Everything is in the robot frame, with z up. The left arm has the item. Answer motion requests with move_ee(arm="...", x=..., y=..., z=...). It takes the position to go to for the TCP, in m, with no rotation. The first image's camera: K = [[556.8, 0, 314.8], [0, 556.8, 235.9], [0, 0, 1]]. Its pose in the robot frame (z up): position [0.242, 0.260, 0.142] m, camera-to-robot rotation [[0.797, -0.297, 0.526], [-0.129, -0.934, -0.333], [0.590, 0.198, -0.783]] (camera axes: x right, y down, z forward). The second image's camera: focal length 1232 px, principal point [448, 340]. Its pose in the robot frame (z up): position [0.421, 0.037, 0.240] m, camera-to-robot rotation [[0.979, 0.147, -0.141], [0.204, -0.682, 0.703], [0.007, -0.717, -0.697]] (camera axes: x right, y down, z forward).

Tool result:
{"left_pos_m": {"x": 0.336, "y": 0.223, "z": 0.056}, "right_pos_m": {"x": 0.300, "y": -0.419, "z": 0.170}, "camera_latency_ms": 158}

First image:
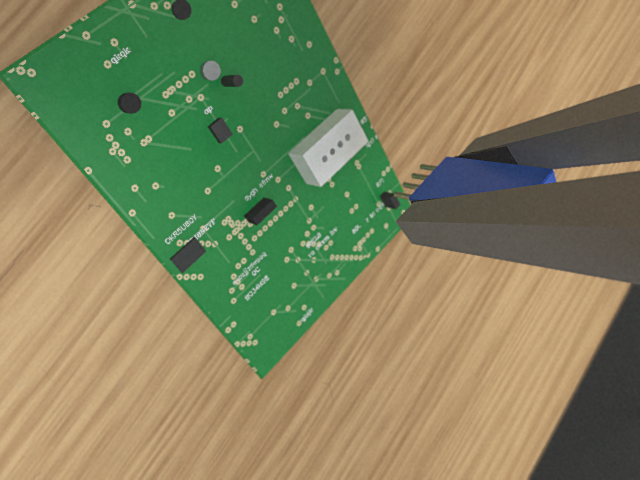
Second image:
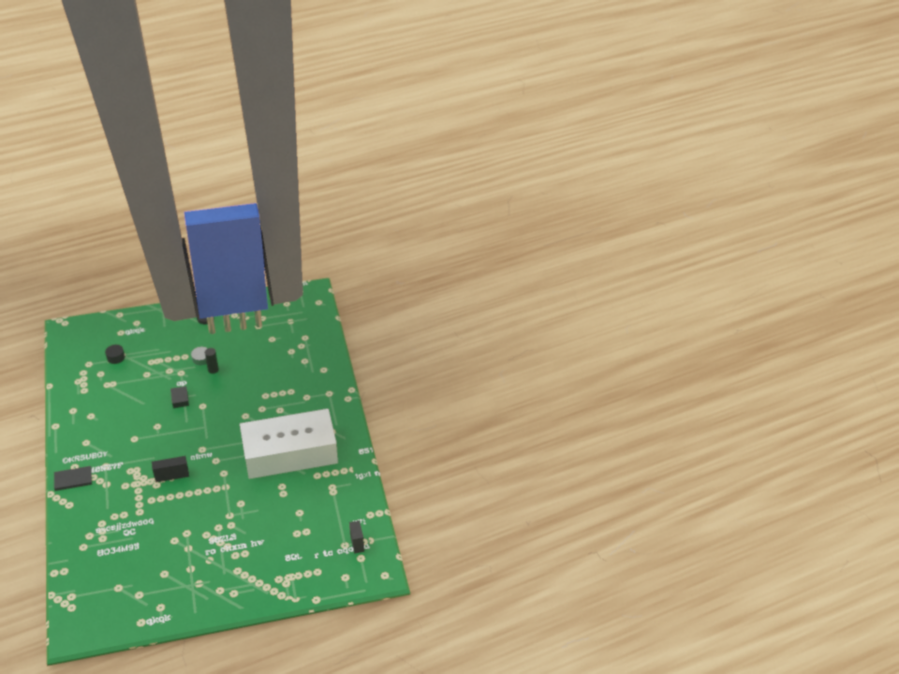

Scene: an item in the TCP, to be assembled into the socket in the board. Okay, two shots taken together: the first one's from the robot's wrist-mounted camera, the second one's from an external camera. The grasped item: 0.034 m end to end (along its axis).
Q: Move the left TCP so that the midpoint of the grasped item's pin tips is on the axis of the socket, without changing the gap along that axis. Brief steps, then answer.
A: Now at {"x": 0.336, "y": 0.223, "z": 0.056}
Move by {"x": 0.008, "y": 0.003, "z": 0.000}
x: 0.336 + 0.008 = 0.344
y: 0.223 + 0.003 = 0.226
z: 0.056 + 0.000 = 0.056
Answer: move_ee(arm="left", x=0.344, y=0.226, z=0.056)
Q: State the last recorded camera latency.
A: 158 ms
